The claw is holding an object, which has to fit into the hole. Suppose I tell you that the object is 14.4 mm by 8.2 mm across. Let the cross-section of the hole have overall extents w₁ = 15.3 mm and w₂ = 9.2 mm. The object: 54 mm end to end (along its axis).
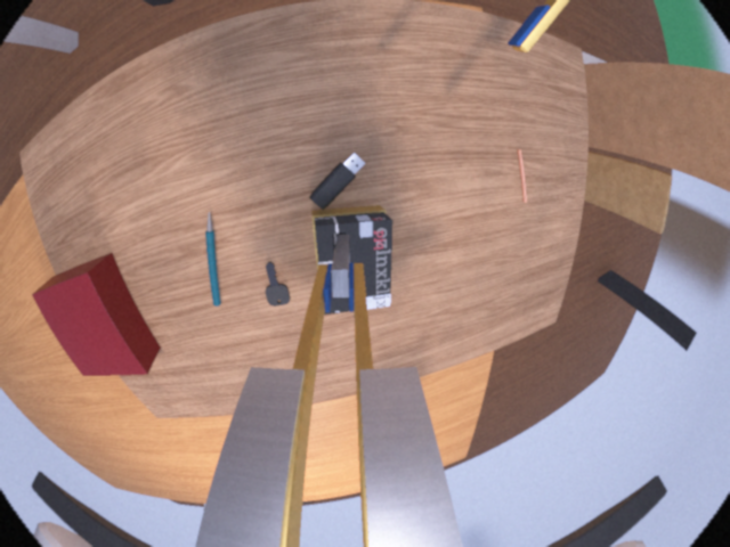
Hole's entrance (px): (339, 243)
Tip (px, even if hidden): (343, 245)
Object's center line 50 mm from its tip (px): (340, 280)
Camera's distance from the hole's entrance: 18.4 cm
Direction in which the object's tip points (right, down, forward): [-0.05, -0.41, 0.91]
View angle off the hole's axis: 22 degrees
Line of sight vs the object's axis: 19 degrees
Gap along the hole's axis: 1.25 cm
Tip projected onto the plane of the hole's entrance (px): (341, 238)
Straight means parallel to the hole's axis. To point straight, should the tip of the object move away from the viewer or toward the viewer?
toward
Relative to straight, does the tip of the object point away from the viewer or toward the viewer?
away
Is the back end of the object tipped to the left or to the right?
left
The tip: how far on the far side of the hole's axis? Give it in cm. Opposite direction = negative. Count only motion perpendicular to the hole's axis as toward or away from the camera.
-0.28
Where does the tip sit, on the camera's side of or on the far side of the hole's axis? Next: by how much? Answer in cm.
Camera's side, 0.28 cm
